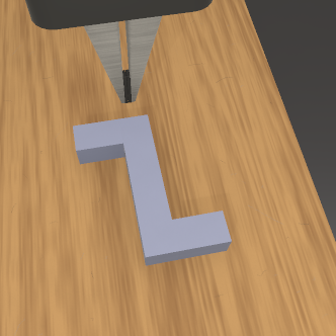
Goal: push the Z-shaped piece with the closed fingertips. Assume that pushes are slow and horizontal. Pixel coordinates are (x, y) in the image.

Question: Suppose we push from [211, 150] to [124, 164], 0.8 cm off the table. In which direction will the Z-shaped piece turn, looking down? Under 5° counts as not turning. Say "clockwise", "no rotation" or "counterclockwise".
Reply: counterclockwise
